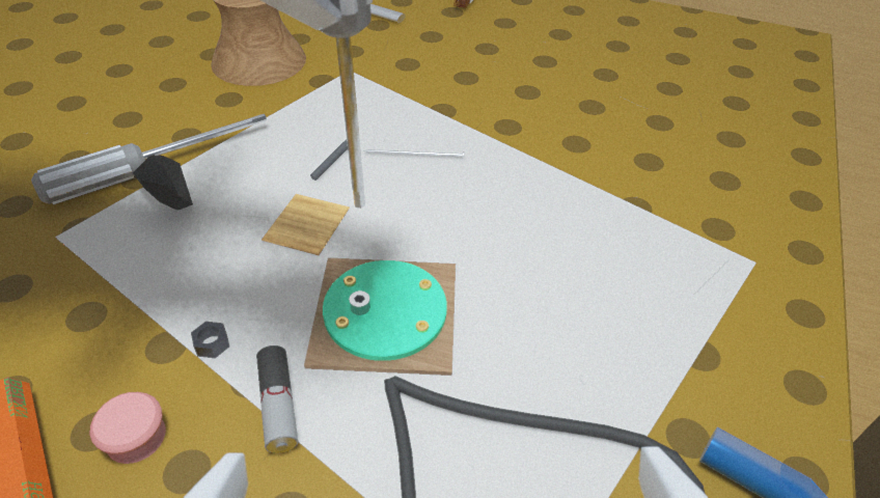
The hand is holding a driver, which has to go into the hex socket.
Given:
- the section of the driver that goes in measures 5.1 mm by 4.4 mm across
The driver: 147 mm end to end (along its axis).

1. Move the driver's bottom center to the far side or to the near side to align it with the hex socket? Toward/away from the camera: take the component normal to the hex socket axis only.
Far side
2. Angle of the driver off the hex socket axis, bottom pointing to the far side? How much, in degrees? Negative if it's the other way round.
3
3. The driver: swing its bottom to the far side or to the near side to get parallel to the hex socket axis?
Near side
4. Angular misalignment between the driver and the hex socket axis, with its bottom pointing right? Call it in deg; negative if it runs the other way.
1
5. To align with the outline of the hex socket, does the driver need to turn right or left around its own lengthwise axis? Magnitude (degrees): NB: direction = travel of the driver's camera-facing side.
Unclear from this view: probably between 2° right and 34° right. A closer look or another angle would help.
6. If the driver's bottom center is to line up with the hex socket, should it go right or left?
Left
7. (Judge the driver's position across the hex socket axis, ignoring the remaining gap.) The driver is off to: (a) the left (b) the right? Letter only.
b
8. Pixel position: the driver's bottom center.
(359, 204)
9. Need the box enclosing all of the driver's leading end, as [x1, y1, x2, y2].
[354, 201, 365, 208]
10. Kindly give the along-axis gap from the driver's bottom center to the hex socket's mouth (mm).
69.4
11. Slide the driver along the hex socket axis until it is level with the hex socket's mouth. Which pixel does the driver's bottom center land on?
(368, 307)
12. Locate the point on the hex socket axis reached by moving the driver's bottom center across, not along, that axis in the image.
(349, 195)
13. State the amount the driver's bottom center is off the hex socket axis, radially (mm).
7.6
